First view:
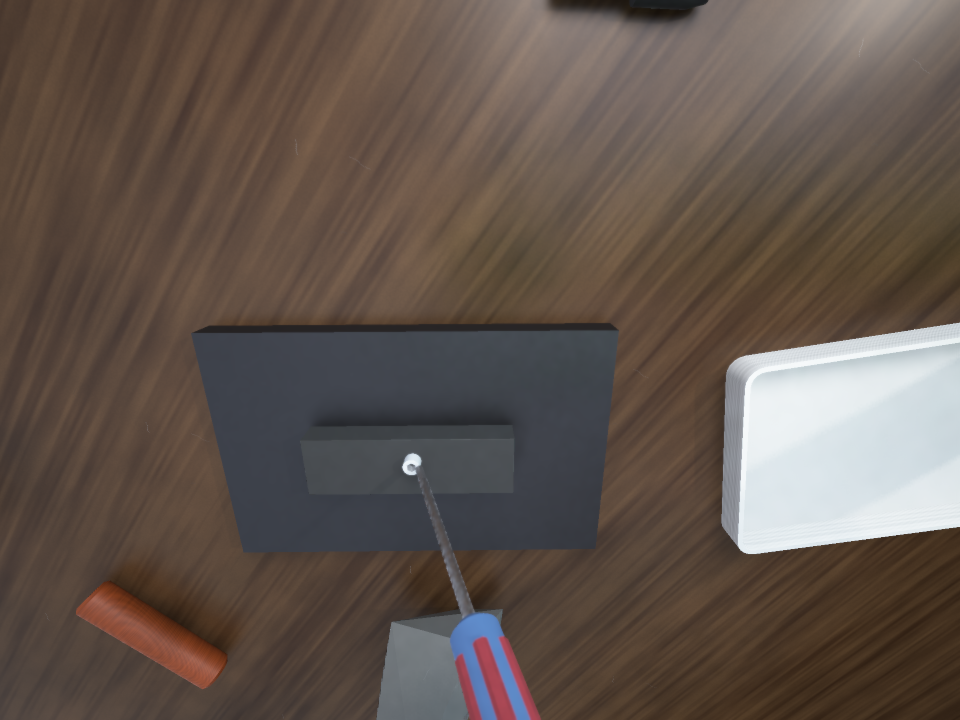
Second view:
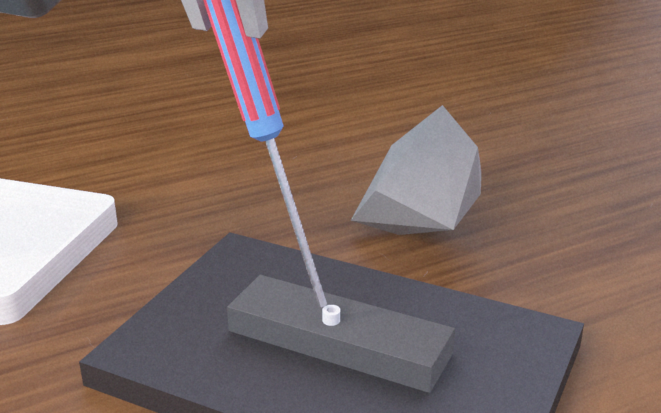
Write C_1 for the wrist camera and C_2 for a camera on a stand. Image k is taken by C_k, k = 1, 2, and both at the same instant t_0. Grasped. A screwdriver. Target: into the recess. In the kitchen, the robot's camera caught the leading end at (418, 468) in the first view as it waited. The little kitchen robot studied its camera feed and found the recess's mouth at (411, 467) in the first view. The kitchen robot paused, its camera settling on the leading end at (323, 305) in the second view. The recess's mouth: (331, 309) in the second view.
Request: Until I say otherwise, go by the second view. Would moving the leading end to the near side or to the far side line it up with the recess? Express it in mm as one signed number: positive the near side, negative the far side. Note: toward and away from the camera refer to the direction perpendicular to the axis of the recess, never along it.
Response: 1
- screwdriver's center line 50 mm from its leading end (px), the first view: (446, 549)
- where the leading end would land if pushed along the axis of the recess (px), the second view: (323, 308)
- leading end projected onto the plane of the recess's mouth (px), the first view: (419, 466)
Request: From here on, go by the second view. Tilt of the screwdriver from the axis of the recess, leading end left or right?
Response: right
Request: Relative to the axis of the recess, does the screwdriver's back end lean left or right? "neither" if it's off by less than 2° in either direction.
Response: left
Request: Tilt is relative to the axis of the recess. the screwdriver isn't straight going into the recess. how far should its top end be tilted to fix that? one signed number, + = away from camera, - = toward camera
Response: -9°
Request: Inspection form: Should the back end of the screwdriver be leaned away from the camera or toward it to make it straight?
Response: The back end should be leaned 9° toward the camera.
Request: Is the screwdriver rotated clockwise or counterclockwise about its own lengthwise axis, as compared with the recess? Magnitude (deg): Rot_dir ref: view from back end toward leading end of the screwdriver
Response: Can't tell exactly from this view: somewhere between 8° clockwise and 23° counterclockwise. A closer look or another angle would help.
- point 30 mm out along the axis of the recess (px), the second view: (331, 251)
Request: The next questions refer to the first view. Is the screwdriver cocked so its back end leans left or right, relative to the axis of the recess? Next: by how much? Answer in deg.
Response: right, 18°
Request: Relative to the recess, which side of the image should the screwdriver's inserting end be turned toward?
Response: Right
